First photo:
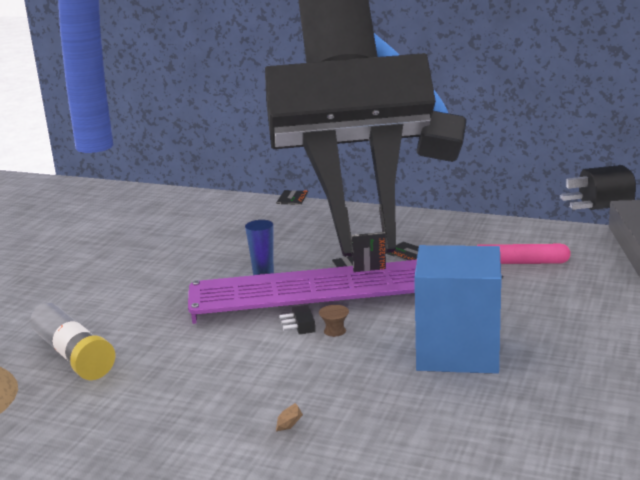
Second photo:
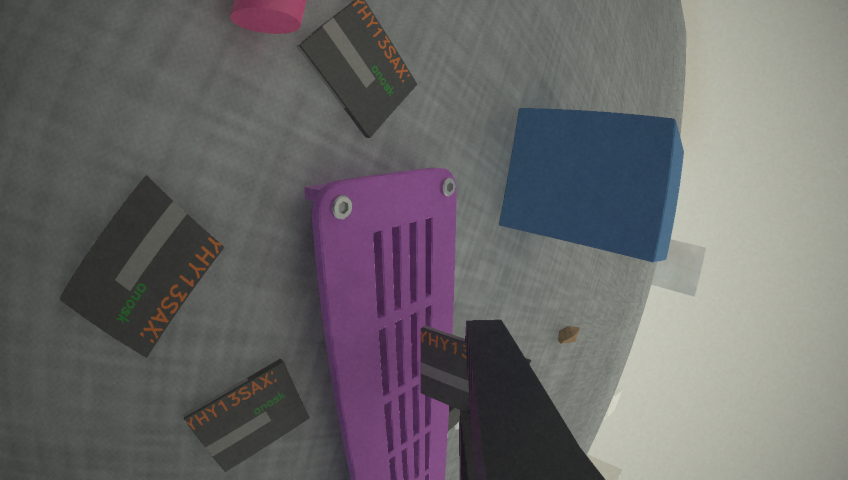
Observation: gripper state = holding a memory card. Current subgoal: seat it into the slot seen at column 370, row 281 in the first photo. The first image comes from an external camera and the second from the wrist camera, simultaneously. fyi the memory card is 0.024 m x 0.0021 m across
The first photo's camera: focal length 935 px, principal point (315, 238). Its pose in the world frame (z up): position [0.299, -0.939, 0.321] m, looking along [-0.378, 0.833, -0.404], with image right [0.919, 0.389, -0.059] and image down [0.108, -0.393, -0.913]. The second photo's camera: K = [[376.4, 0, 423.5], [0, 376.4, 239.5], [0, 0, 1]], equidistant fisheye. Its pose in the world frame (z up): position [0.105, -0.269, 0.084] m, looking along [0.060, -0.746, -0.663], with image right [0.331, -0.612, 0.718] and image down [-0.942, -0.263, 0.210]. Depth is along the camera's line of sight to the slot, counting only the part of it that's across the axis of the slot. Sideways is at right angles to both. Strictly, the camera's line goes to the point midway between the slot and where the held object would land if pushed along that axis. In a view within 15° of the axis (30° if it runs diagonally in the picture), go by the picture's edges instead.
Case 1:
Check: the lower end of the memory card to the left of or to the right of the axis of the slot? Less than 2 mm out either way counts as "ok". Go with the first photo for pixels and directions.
ok

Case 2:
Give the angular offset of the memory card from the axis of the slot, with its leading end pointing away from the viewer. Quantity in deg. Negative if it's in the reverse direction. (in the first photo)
+10

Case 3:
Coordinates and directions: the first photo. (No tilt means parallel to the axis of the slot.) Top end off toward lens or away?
toward

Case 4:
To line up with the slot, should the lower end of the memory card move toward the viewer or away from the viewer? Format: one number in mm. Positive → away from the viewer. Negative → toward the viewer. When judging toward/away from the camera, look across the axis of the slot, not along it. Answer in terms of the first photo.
-4.0

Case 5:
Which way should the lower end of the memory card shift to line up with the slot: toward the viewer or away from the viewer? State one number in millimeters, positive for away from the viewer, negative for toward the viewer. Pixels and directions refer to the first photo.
-4.0
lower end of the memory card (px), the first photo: (369, 270)
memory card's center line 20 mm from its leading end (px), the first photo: (369, 247)
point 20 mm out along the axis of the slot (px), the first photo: (369, 256)
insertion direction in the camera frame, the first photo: [0.06, 0.91, 0.40]
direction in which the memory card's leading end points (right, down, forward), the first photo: [0.05, 0.83, 0.56]
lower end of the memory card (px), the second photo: (422, 360)
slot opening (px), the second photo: (414, 347)
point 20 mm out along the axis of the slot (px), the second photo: (464, 374)
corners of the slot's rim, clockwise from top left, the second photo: (411, 315), (417, 312), (418, 376), (412, 379)
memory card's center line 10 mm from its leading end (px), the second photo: (451, 372)
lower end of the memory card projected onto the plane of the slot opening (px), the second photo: (405, 351)
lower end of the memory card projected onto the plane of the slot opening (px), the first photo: (369, 278)

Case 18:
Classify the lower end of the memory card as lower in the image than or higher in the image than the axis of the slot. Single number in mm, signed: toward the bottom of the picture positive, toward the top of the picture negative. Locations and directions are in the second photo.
+2.4

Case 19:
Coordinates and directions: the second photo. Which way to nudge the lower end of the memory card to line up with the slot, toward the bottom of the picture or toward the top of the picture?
up
